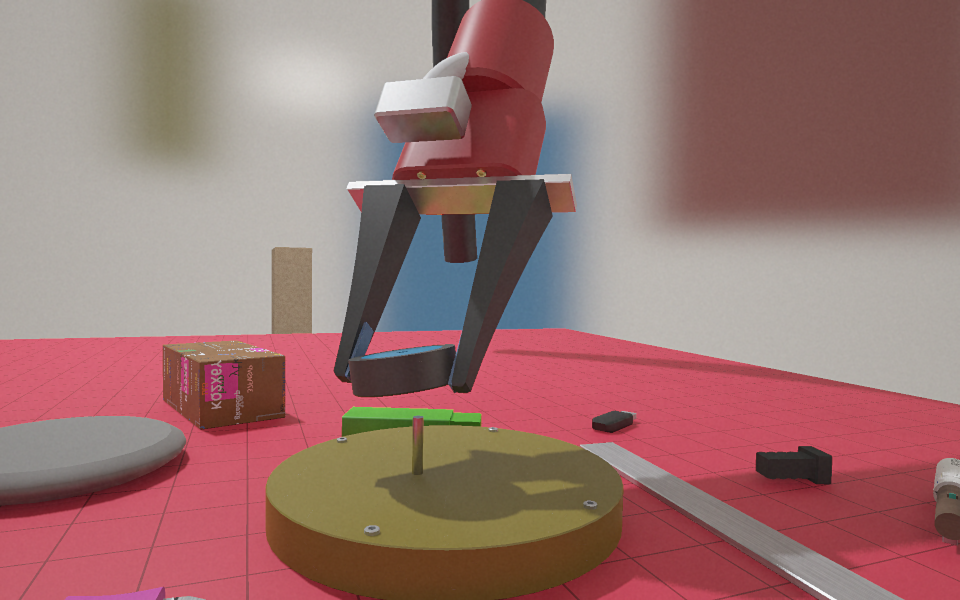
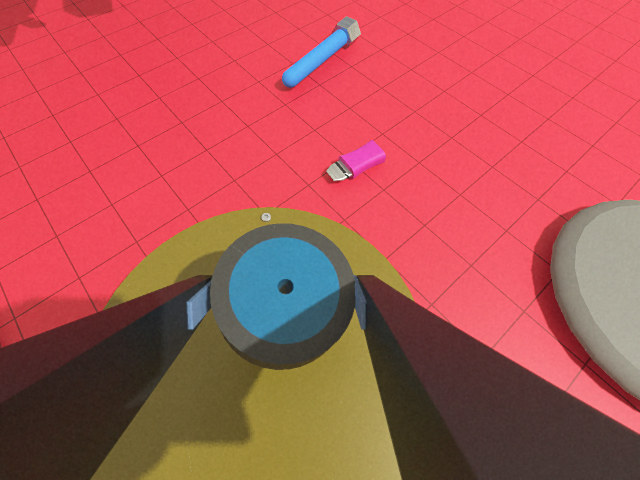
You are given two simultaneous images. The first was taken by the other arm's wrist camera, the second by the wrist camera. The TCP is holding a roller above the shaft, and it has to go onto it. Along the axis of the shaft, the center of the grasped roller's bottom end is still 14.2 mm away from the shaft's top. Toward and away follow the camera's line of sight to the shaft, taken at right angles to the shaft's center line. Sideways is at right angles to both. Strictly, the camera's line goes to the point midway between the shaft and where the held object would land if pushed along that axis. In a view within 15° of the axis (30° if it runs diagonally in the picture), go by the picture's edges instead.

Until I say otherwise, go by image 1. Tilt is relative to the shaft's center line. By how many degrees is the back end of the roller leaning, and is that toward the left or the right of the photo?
8°, toward the left.
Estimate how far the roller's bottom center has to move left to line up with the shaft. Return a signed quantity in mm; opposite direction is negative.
-5.3
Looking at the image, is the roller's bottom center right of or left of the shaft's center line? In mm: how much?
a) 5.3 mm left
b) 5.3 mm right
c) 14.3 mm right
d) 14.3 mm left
a
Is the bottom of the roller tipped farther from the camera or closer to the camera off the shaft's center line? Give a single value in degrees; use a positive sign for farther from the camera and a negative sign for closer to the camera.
-4
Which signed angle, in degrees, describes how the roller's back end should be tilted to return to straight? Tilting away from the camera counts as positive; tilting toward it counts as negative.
-4°
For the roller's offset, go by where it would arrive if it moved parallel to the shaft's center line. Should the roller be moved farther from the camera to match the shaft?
Yes
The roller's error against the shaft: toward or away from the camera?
Toward
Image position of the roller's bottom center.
(406, 386)
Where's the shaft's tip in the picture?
(418, 416)
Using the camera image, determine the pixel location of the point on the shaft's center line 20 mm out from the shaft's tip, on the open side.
(418, 373)
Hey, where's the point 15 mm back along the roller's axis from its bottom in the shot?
(402, 354)
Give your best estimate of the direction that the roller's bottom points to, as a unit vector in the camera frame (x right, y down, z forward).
[0.13, 0.99, 0.00]
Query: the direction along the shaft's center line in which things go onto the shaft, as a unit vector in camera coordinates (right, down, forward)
[-0.02, 1.00, 0.05]
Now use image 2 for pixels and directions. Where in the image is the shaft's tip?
(274, 318)
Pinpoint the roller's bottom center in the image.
(282, 300)
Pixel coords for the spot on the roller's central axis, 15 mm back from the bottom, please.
(285, 287)
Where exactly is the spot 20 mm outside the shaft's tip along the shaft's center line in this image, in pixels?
(268, 304)
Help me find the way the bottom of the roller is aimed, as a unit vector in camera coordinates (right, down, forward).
[-0.16, 0.48, 0.86]
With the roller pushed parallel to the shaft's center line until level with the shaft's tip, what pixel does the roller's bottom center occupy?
(286, 310)
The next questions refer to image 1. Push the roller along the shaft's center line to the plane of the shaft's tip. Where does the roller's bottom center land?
(406, 417)
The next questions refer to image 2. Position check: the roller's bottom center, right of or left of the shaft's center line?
Right
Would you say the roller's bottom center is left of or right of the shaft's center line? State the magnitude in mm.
Right, 5.3 mm
